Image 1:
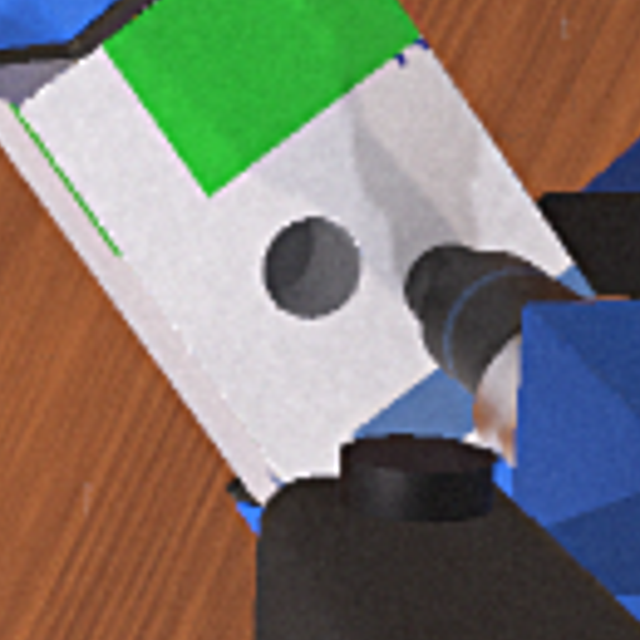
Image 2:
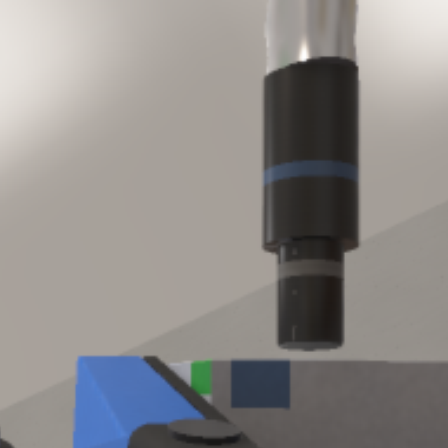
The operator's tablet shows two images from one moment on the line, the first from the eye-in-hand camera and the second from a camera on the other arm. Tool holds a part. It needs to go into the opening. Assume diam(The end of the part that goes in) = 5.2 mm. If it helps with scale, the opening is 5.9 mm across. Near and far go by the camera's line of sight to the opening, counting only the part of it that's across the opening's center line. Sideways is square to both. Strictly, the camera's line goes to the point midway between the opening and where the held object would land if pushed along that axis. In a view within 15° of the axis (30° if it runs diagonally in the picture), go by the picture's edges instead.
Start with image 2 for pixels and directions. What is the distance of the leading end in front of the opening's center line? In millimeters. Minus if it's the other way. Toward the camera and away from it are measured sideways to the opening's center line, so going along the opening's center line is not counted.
7.1
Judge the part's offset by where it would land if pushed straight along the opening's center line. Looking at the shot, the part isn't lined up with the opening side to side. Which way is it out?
Left
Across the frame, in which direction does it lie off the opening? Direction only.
left
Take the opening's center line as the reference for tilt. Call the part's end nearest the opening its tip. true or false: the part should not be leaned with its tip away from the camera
false
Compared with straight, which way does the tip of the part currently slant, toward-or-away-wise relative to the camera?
Toward the camera
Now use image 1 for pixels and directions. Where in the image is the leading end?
(447, 286)
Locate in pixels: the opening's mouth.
(312, 267)
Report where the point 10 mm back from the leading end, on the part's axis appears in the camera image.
(496, 324)
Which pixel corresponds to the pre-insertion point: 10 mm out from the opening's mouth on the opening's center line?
(374, 297)
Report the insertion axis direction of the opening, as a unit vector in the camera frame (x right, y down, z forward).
[-0.14, -0.18, 0.97]
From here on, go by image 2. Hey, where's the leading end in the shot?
(310, 346)
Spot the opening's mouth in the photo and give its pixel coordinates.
(350, 364)
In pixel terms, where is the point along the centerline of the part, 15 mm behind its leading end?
(310, 165)
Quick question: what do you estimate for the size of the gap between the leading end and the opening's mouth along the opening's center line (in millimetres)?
1.3 mm
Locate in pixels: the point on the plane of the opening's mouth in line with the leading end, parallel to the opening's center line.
(310, 362)
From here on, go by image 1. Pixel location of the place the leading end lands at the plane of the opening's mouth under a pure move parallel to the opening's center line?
(439, 283)
